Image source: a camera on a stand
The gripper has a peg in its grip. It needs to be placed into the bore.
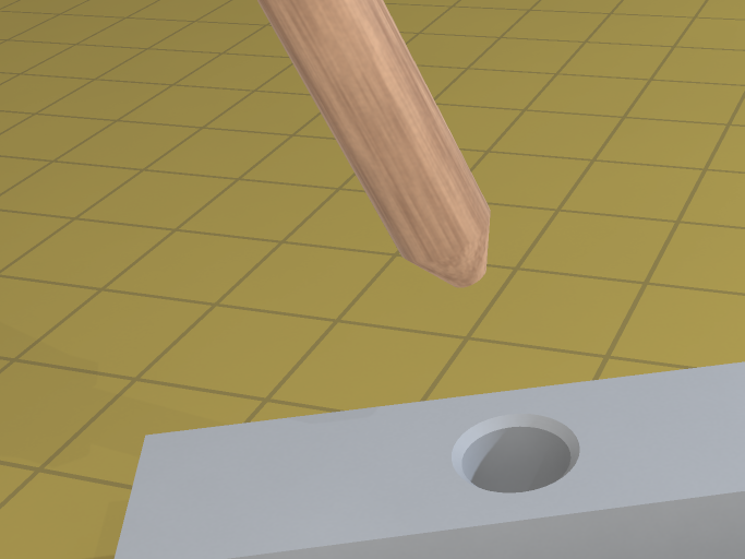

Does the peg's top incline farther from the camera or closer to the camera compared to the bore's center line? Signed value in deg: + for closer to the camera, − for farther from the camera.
4
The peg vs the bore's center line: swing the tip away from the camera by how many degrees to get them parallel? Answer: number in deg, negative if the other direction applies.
-4
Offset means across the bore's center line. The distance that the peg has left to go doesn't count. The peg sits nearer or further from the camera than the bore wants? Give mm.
Nearer, 5.4 mm.
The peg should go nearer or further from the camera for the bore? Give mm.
Further, 5.4 mm.
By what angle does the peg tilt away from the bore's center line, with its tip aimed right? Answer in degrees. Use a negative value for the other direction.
19
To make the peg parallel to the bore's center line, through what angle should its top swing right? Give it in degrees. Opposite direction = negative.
19
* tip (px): (469, 275)
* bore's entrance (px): (515, 451)
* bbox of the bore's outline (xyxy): [461, 419, 570, 486]
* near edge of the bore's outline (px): (519, 486)
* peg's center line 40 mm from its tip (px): (349, 52)
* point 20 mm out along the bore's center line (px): (506, 349)
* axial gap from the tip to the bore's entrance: 37.2 mm
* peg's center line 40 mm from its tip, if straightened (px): (444, 22)
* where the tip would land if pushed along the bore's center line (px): (488, 474)
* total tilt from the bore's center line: 20 degrees
